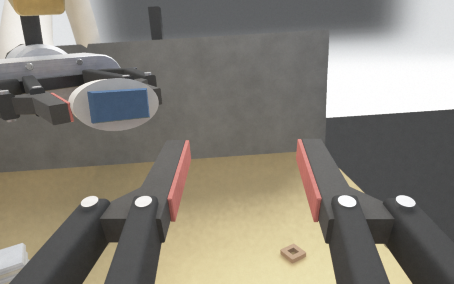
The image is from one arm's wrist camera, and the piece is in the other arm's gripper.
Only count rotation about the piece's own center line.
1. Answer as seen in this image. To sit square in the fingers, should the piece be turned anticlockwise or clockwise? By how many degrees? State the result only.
5° anticlockwise

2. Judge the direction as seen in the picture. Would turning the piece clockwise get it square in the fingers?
No
